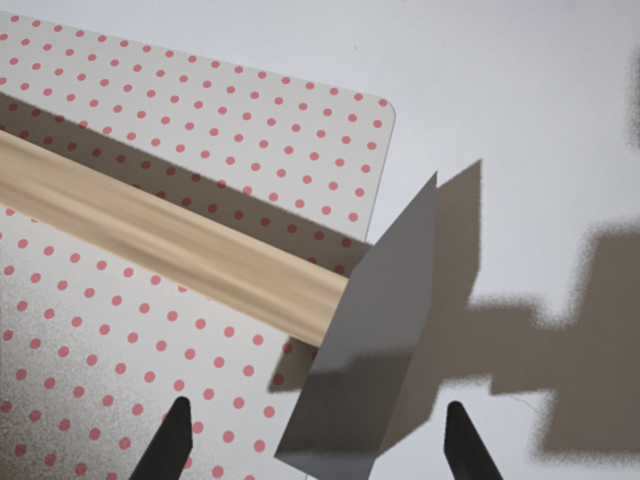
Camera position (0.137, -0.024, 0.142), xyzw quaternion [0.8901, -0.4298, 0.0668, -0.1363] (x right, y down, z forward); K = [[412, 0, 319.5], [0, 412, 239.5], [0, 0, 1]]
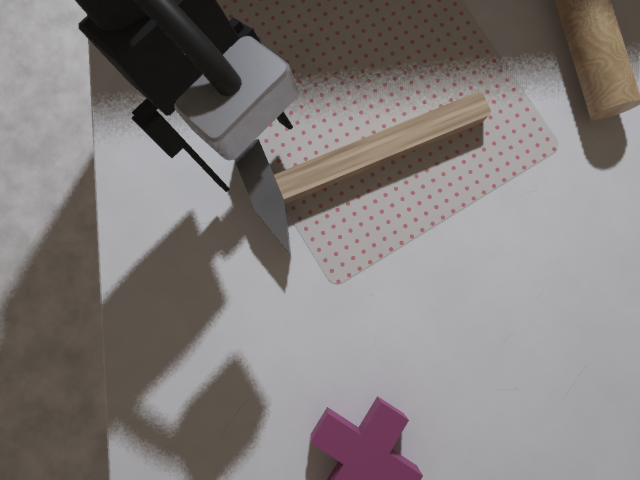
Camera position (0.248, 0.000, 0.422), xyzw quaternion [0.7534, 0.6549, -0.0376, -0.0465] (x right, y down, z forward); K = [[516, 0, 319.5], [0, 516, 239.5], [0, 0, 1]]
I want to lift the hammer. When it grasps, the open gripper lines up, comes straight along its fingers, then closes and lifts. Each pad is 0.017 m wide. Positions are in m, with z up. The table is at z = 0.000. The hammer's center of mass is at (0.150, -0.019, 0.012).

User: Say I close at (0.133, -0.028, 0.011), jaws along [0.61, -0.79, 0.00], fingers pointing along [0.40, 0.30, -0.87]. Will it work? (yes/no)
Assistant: yes
